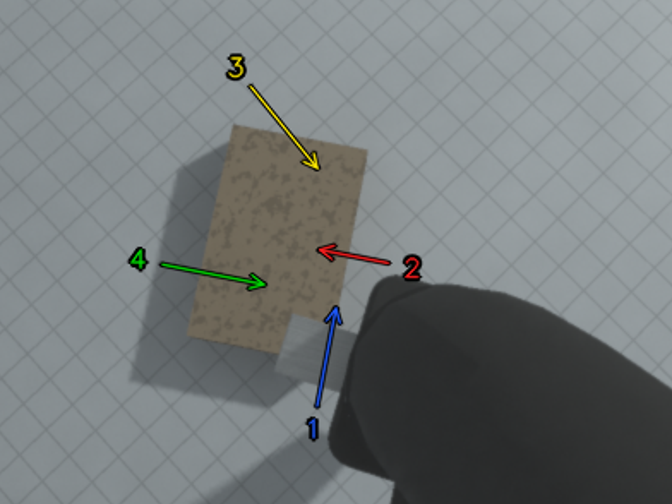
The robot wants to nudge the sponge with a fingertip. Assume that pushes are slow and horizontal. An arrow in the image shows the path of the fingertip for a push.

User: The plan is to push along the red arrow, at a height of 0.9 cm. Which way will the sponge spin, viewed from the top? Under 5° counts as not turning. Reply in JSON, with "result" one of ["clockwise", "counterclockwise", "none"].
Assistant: {"result": "none"}
